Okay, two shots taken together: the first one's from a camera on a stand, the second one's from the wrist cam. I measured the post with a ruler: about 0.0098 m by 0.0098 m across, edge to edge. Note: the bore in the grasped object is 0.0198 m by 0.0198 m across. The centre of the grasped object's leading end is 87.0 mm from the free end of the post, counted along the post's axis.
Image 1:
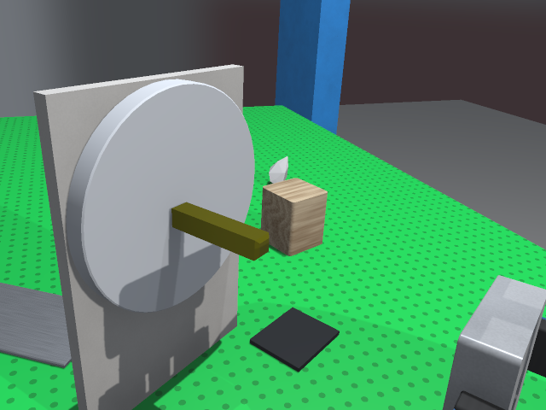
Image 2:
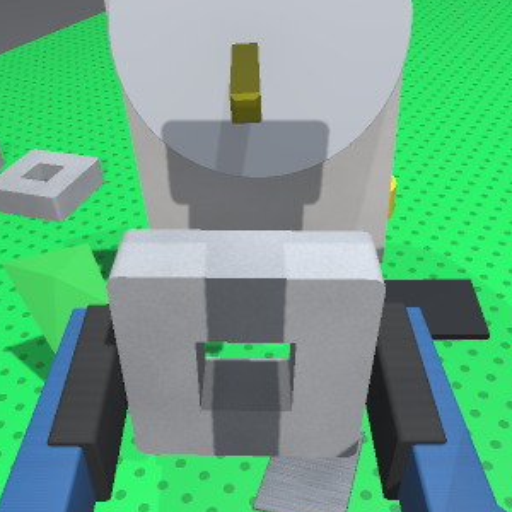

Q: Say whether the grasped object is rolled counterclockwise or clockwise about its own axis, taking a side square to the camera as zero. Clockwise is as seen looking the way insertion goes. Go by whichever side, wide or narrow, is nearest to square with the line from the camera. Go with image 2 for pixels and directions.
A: counterclockwise
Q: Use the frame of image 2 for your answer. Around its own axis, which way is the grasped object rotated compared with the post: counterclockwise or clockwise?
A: clockwise
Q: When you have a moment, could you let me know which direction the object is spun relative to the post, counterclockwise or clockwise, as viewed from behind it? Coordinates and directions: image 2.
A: Clockwise
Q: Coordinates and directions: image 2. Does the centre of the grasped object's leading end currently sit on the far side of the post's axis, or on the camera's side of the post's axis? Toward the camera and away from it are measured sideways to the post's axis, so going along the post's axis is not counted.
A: far side
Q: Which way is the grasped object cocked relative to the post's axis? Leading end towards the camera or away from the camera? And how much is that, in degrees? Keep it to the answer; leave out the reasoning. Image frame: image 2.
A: 2° away
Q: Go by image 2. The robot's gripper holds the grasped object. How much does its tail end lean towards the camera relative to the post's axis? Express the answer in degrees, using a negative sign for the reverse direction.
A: 2
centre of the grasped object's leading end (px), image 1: [466, 365]
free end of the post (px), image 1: [264, 247]
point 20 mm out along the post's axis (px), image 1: [304, 263]
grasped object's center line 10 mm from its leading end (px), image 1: [497, 378]
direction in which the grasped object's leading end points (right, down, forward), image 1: [-0.80, -0.24, 0.54]
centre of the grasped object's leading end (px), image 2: [247, 326]
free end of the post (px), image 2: [245, 110]
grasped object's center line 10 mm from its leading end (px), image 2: [246, 356]
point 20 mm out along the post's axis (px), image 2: [246, 137]
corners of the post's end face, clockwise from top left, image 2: [234, 100], [255, 99], [257, 120], [236, 121]
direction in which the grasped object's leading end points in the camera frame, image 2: [0.02, -0.64, 0.77]
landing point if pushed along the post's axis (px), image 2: [246, 152]
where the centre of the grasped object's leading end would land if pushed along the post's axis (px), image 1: [261, 277]
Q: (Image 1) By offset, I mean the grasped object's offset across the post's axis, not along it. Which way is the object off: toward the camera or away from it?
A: Away from the camera, 7.8 mm.
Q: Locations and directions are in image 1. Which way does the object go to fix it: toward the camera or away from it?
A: Toward the camera, 7.8 mm.
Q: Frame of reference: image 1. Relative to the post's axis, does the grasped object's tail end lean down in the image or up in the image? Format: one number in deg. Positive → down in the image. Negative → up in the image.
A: -1
